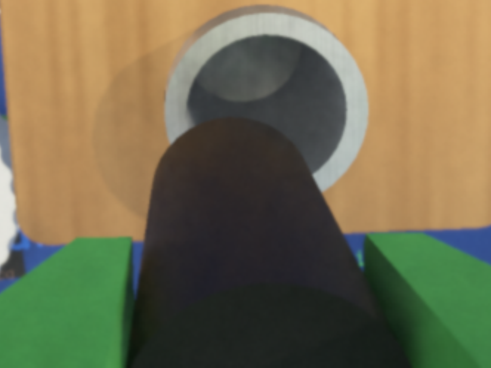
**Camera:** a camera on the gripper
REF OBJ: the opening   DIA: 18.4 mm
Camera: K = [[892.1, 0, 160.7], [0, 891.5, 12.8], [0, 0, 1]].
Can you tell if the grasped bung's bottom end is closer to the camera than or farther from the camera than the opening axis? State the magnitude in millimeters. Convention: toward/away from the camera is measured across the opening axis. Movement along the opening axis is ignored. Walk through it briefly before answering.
Tip at [231, 194], opening at [266, 113]
Gap along the axis ≈ 12.0 mm
Pushed straight in, it lands at [225, 154]
Its miss has a component of 30.9 px farther from the camera
Scale that way ≈ 8.37 px/mm
Offset = 30.9 / 8.37 = 3.7 mm
Answer: 3.7 mm farther
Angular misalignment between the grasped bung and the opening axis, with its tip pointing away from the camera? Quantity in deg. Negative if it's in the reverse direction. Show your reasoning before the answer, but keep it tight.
If it were straight, the grasped bung would be seen about 22° from end-on
It's seen about 22° from end-on
Its back end leans 22 - 22 = 0°
Answer: 0
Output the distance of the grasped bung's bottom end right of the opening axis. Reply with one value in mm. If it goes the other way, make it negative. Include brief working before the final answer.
Tip at [231, 194], opening at [266, 113]
Gap along the axis ≈ 12.0 mm
Pushed straight in, it lands at [225, 154]
Its miss has a component of 50.1 px left
Scale that way ≈ 8.74 px/mm
Offset = 50.1 / 8.74 = 5.7 mm
Answer: -5.7
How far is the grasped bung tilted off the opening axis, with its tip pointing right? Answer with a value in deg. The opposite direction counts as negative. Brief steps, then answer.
Tip at [231, 194]
30 mm back along its center line: [259, 359]
If it were straight, that would be at [259, 359]
The difference has a component of 0.0 px left
At about 14.53 px/mm, that's 0.0 / 14.53 = 0.0 mm
Its back end leans asin(0.0 / 30) = 0° that way
Answer: 0
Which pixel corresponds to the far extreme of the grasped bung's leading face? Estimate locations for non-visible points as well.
[250, 267]
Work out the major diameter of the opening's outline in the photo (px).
161
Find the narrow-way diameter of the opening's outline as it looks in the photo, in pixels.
154
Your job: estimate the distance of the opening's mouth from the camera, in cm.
10.3 cm
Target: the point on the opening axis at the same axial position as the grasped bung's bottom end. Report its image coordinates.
[278, 147]
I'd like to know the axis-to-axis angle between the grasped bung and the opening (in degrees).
0
